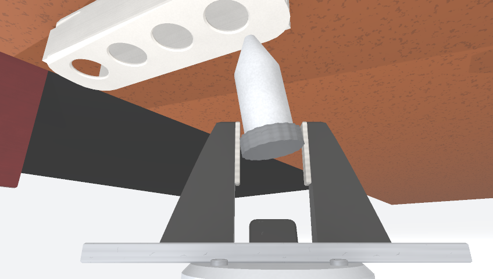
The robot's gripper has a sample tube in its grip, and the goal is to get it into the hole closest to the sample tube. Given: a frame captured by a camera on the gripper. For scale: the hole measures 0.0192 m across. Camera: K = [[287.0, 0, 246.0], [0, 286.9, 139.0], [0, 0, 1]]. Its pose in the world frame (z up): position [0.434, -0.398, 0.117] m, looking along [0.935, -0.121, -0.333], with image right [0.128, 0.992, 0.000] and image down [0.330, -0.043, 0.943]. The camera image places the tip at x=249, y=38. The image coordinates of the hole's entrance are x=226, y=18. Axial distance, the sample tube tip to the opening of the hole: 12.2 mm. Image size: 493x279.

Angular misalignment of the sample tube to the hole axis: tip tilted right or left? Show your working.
Tip at x=249, y=38
50 mm back along its center line: x=272, y=149
If it were straight, that would be at x=250, y=151
The difference has a component of 22.6 px right
At about 2.72 px/mm, that's 22.6 / 2.72 = 8.3 mm
Its tail end leans asin(8.3 / 50) = 10° that way, so its tip points left
Answer: left

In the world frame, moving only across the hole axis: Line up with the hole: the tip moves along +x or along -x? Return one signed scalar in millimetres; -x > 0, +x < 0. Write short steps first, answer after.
Move right ≈ -10.1 mm, along [0.16, 0.99, 0.00]
Move farther from the camera ≈ 2.0 mm, along [0.99, -0.16, 0.00]
x: -10.1 × 0.16 + 2.0 × 0.99 = 0.4 mm
Answer: -0.4

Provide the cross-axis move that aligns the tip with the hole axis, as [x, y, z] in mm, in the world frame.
[0.4, -10.3, 0.0]

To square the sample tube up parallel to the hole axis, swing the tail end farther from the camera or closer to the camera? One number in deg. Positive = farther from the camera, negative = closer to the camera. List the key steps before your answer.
Tip at x=249, y=38
50 mm back along its center line: x=272, y=149
If it were straight, that would be at x=250, y=151
The difference has a component of 0.2 px farther from the camera
At about 0.84 px/mm, that's 0.2 / 0.84 = 0.2 mm
Its tail end leans asin(0.2 / 50) = 0° that way
Answer: 0

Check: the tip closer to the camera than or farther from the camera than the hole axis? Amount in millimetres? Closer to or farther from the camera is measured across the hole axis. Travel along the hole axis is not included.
closer, 2.0 mm

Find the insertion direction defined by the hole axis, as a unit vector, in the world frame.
[0.00, 0.00, -1.00]

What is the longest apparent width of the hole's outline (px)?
43 px

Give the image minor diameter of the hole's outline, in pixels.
31 px

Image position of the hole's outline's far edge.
x=227, y=32

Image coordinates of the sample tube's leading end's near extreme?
x=250, y=34

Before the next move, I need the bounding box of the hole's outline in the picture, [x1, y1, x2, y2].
[205, 1, 248, 32]

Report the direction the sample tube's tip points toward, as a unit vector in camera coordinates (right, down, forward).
[-0.17, -0.93, 0.32]

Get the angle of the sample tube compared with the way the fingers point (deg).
10°

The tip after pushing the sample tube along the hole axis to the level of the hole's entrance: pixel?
x=249, y=15

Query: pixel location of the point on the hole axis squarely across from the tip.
x=226, y=41
